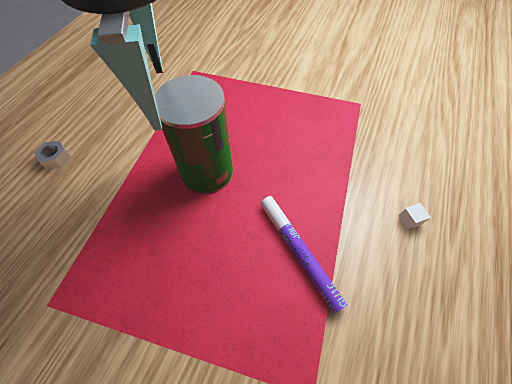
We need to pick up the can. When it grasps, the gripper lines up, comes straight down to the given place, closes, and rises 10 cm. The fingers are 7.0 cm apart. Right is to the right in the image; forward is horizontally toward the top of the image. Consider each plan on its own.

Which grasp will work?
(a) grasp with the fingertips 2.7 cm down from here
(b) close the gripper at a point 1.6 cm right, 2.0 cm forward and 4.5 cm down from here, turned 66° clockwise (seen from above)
(b)
